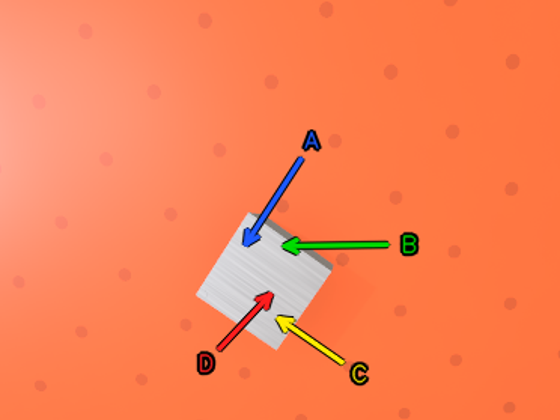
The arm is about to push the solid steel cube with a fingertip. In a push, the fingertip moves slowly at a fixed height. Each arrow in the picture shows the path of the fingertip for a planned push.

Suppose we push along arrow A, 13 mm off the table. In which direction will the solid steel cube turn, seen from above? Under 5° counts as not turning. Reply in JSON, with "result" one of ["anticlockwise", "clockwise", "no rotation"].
{"result": "anticlockwise"}
